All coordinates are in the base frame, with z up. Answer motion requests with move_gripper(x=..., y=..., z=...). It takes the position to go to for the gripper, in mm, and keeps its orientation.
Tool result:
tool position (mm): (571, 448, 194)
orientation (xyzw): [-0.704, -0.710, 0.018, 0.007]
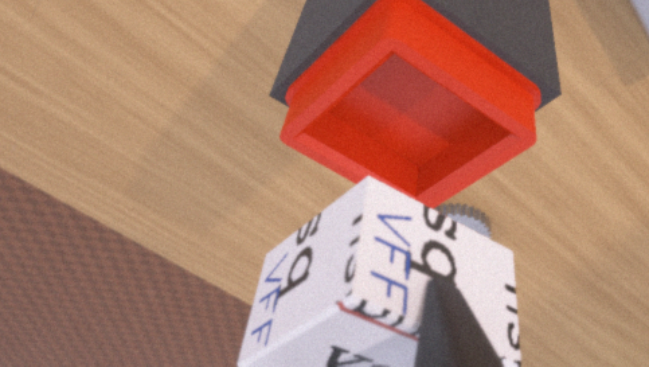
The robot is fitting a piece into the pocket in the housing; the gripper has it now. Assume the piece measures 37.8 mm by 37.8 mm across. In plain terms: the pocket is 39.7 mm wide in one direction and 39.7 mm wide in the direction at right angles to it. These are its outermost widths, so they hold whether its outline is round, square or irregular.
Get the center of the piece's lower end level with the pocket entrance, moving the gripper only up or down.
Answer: move_gripper(x=571, y=448, z=158)
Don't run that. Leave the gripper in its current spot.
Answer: move_gripper(x=571, y=448, z=194)
